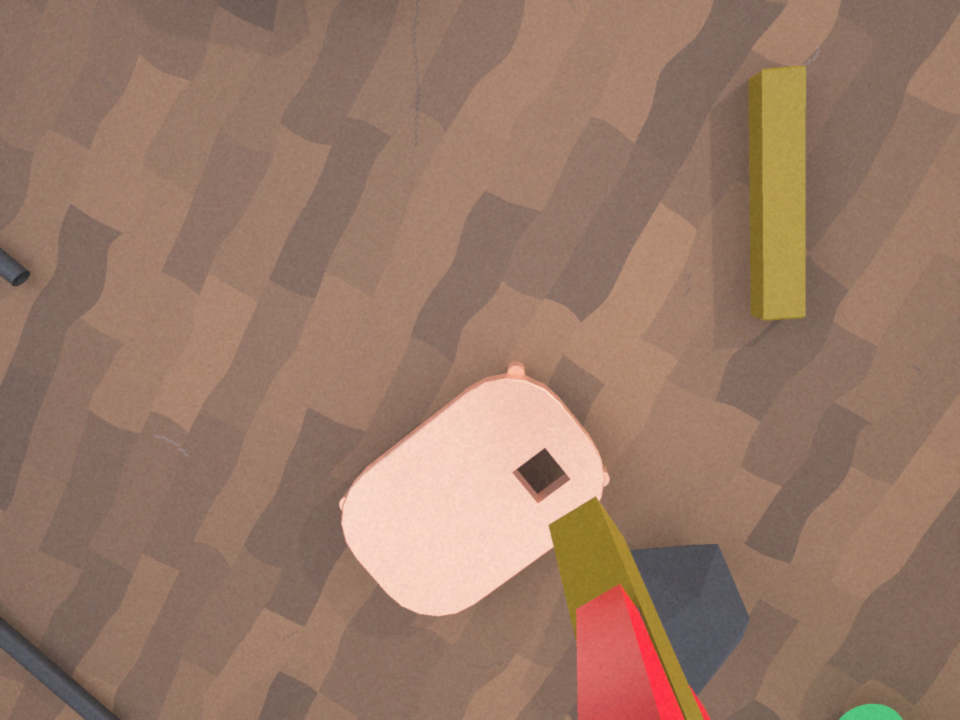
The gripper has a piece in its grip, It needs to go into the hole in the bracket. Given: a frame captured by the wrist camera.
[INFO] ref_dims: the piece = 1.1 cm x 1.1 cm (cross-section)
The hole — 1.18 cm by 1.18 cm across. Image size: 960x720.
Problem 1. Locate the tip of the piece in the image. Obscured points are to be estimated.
[586, 530]

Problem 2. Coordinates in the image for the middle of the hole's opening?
[541, 475]

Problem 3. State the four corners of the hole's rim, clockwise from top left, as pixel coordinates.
[511, 472], [544, 447], [570, 479], [537, 503]

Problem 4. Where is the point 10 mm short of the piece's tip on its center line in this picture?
[594, 556]

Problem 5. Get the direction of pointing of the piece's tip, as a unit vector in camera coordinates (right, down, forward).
[-0.03, -0.25, 0.97]

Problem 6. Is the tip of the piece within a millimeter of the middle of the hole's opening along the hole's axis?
No

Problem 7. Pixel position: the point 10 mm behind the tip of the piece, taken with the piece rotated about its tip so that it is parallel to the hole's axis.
[590, 552]

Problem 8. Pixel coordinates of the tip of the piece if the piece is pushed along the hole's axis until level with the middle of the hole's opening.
[567, 446]

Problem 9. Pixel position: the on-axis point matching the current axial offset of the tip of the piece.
[549, 570]

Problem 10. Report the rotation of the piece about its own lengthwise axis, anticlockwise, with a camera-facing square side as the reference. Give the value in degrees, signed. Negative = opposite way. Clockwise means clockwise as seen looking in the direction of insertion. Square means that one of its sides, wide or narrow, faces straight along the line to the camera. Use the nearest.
+14.4

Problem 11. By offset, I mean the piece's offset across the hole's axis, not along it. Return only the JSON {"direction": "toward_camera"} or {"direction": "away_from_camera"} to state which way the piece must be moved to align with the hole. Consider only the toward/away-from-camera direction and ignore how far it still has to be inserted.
{"direction": "away_from_camera"}

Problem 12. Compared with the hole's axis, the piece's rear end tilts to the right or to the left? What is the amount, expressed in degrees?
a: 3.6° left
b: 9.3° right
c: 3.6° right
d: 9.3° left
c

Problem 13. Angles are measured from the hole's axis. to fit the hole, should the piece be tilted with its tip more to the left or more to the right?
right

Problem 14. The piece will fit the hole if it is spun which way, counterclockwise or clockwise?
counterclockwise

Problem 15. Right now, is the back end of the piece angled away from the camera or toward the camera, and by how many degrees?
Away from the camera, 5.4 degrees
